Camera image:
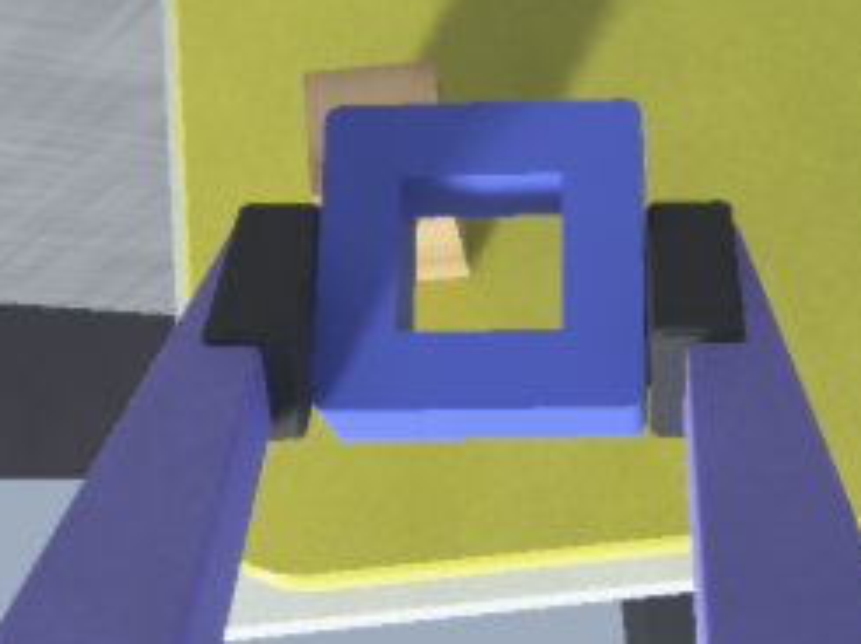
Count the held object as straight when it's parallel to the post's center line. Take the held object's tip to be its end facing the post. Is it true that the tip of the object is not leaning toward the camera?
No
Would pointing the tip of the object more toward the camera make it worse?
Yes
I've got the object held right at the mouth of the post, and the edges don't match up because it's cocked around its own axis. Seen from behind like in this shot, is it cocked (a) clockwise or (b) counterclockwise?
a
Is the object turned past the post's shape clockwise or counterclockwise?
clockwise
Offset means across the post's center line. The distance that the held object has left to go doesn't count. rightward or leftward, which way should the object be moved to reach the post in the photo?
leftward
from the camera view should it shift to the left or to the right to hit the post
to the left
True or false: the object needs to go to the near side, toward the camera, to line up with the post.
False
